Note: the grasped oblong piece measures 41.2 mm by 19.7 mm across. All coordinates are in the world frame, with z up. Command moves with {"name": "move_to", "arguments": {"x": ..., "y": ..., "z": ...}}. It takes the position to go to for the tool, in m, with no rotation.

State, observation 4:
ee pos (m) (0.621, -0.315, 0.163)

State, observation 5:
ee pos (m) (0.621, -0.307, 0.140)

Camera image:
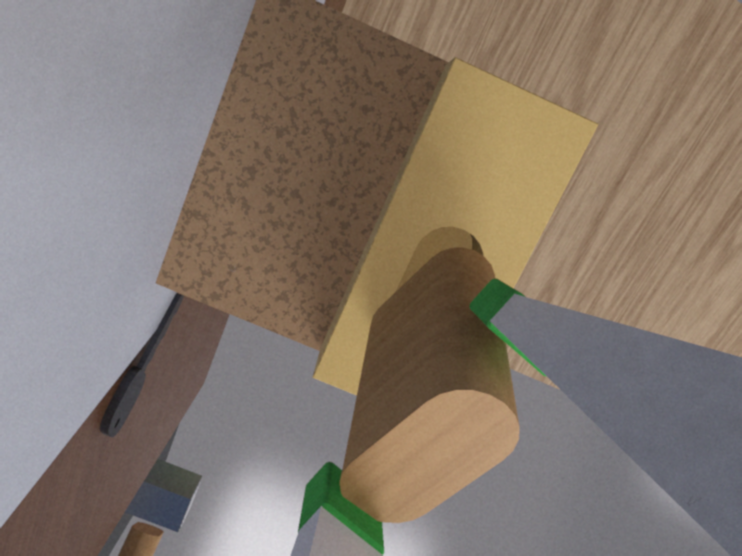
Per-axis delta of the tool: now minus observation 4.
(0.000, 0.008, -0.023)
